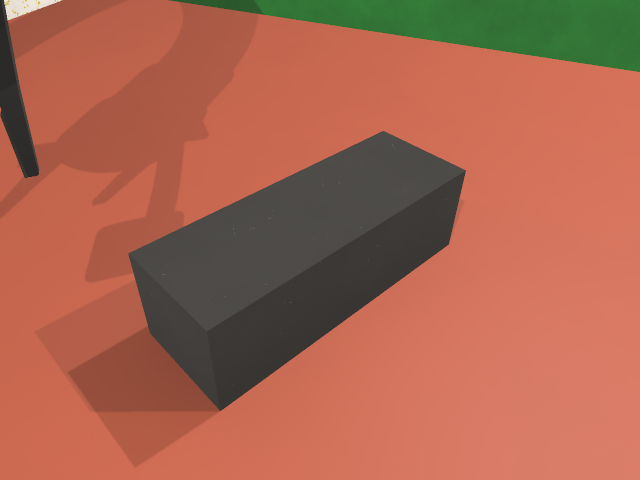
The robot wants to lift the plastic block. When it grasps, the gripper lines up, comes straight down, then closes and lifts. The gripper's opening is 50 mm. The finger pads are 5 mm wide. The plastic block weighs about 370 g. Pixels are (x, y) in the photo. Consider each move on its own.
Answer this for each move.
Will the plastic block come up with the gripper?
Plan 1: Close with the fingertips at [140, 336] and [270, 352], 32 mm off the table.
No
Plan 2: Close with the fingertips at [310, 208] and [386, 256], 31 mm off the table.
No
